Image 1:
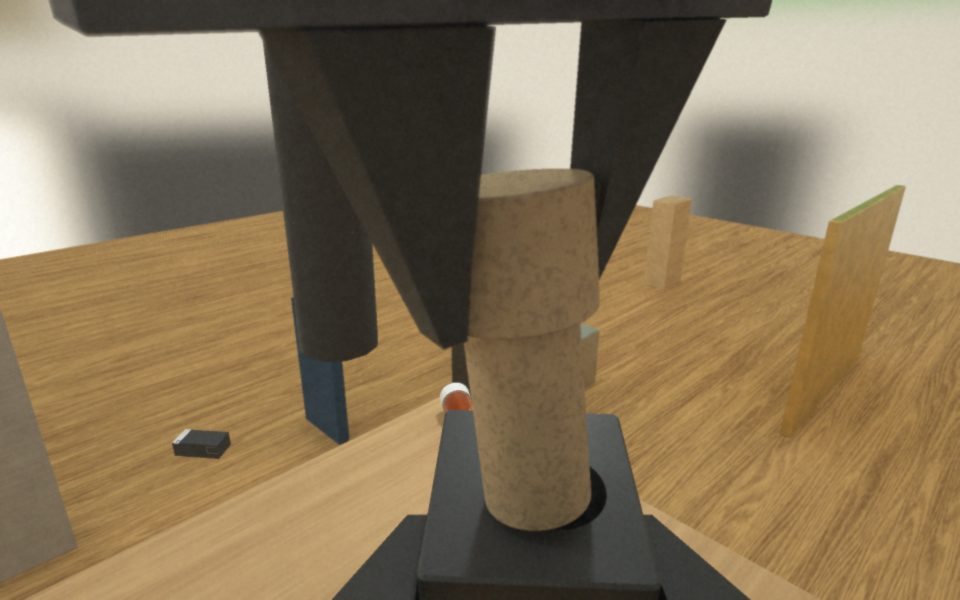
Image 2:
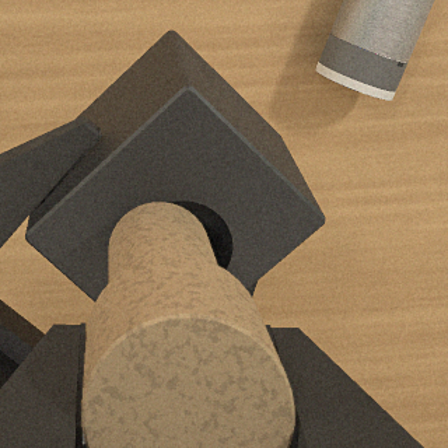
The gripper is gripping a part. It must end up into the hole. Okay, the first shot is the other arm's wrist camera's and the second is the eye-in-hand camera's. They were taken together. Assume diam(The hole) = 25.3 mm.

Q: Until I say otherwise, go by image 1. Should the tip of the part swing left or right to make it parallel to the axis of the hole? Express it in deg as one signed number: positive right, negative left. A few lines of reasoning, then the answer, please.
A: Tip at [537, 493]
50 mm back along its center line: [517, 292]
If it were straight, that would be at [546, 302]
The difference has a component of 31.0 px left
At about 4.98 px/mm, that's 31.0 / 4.98 = 6.2 mm
Its tail end leans asin(6.2 / 50) = 7° that way, so its tip points right
Answer: -7

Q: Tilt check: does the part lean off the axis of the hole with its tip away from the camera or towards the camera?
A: towards

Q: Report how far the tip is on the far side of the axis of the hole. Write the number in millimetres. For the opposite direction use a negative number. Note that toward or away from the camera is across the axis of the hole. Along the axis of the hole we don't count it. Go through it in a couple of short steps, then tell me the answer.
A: Image 1: tip at [537, 493], hole at [553, 488]
Image 2: tip at [159, 251], hole at [181, 247]
Let g be the gap along the axis, d the offset away from image 1's camera, and s the offset to the right in image 1
s ≈ -3.7 mm
In image 1 it looks -1.4 mm out along the axis: 0.72 g + 0.7 d + 0.01 s = -1.4
In image 2 it looks 0.1 mm out along the axis: 0.49 g - 0.43 d + 0.75 s = 0.1
Solving: g = 2.2 mm, d = -4.2 mm
Answer: -4.2

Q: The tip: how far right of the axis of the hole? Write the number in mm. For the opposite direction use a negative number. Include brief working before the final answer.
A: Tip at [537, 493], hole at [553, 488]
Gap along the axis ≈ 2.2 mm
Pushed straight in, it lands at [537, 499]
Its miss has a component of 15.8 px left
Scale that way ≈ 4.22 px/mm
Offset = 15.8 / 4.22 = 3.7 mm
Answer: -3.7
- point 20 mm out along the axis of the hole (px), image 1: [558, 422]
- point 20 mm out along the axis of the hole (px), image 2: [189, 293]
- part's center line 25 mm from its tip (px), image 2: [166, 293]
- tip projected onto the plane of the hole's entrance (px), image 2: [158, 247]

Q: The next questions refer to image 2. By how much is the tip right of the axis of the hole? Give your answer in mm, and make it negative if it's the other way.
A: -5.6

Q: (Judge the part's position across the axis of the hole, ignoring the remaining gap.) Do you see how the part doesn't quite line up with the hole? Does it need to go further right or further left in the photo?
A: It needs to go further right.
